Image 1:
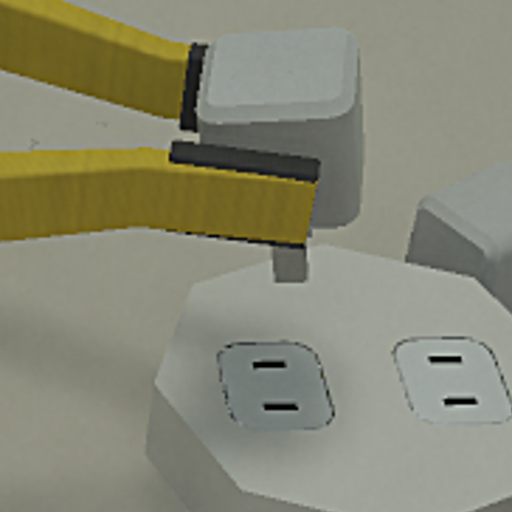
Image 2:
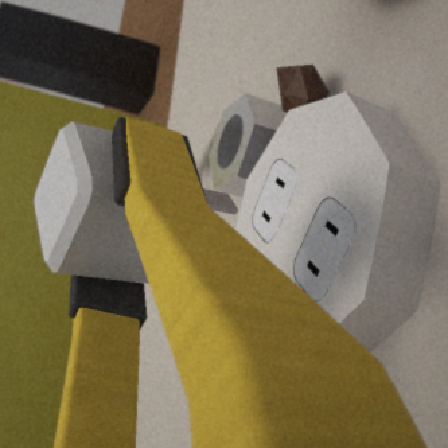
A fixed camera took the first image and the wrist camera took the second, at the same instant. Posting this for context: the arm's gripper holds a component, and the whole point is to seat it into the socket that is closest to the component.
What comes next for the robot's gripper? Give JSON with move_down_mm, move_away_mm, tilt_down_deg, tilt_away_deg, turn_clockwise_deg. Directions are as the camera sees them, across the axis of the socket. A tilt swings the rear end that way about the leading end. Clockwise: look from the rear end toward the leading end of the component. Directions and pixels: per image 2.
{"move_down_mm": -0.3, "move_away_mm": 1.1, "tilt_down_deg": -3, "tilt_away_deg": 13, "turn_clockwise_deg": -15}
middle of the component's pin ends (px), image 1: (294, 258)
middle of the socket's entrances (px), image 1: (274, 385)
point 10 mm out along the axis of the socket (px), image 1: (282, 348)
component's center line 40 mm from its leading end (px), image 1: (278, 86)
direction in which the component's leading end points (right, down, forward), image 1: [0.20, 0.64, 0.74]
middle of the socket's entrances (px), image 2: (322, 248)
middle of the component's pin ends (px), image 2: (221, 223)
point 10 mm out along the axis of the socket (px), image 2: (293, 241)
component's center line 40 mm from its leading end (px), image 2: (71, 197)
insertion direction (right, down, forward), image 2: [0.96, 0.24, 0.16]
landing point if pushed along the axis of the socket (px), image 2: (324, 250)
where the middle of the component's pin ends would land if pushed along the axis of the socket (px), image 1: (269, 385)
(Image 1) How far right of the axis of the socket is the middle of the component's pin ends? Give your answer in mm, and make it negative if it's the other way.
-1.1
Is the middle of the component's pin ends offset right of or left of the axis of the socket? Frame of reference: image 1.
left
